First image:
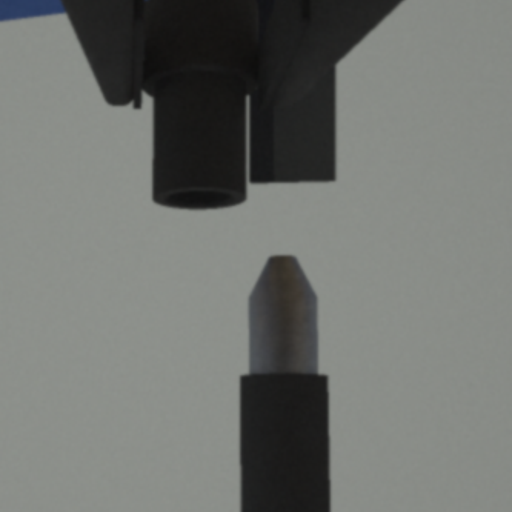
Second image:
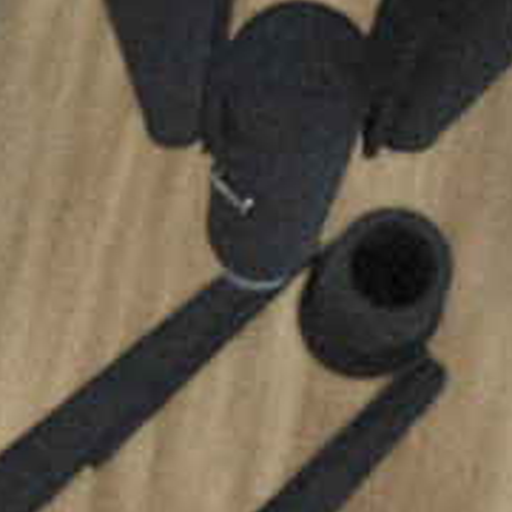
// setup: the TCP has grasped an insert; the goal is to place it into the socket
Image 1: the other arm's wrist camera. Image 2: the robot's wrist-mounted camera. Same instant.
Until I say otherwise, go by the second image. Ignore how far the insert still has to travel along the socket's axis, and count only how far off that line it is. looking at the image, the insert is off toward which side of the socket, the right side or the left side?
the left side
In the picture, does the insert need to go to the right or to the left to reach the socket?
It needs to go to the right.
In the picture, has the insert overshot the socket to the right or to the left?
It has overshot to the left.
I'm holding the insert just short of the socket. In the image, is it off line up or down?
down
